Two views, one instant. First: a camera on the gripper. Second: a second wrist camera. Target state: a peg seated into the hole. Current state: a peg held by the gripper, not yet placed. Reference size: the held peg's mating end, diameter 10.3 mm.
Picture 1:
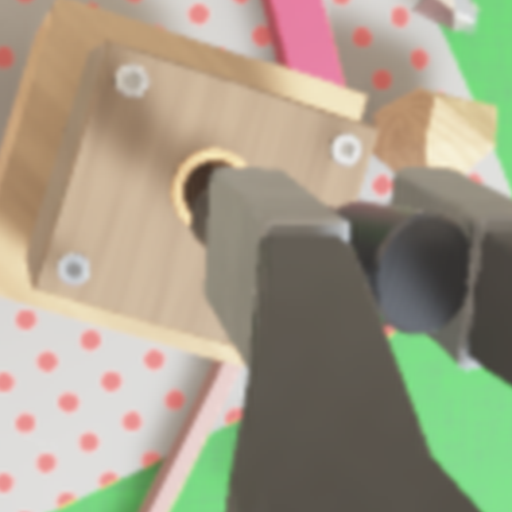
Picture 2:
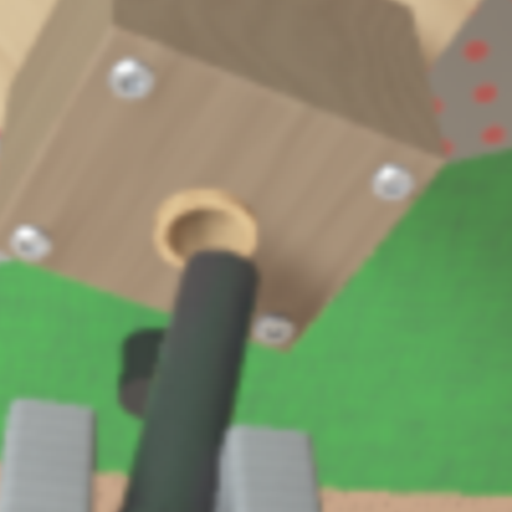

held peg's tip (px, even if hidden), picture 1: (217,217)
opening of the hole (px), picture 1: (214,192)
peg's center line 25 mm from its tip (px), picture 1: (286,236)
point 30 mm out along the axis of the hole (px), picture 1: (260,209)
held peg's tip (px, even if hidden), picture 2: (222,269)
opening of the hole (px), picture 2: (205,236)
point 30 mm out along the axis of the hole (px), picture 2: (207,407)
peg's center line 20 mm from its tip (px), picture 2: (197,381)
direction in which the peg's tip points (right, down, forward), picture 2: [0.19, -0.49, 0.85]
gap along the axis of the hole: 9.2 mm
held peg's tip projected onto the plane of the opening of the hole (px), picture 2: (221,221)
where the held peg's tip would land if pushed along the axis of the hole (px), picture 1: (205,211)

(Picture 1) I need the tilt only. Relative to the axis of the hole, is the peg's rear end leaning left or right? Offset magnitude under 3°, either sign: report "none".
right

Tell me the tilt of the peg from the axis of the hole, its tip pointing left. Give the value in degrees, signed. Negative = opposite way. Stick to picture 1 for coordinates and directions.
9.8

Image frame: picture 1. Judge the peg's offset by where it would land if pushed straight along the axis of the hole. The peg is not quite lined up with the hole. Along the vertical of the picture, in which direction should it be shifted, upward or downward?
Upward

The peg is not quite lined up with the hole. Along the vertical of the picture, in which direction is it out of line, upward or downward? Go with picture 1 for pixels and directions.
Downward

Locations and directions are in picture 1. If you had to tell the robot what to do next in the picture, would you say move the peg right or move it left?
I'd say move it right.

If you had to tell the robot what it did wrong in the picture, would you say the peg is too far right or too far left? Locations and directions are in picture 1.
I'd say it's too far left.

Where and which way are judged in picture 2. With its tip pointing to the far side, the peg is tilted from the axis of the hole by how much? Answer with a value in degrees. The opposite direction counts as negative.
2.4

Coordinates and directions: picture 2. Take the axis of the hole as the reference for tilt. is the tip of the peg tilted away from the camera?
yes
